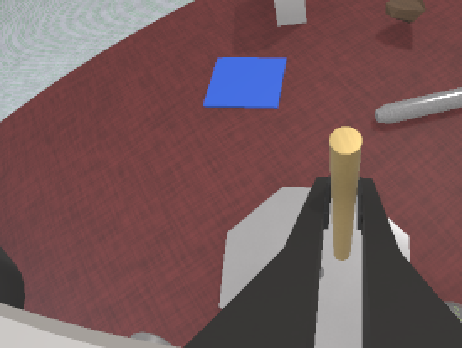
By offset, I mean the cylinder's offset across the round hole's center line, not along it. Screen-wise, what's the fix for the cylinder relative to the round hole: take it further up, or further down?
Take it further up on the screen.
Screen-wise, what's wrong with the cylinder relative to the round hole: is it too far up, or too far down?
It's too far down on the screen.
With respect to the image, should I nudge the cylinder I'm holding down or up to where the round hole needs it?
up
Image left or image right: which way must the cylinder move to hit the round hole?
Image left
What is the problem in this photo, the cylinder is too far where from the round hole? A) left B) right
B
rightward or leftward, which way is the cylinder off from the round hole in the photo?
rightward
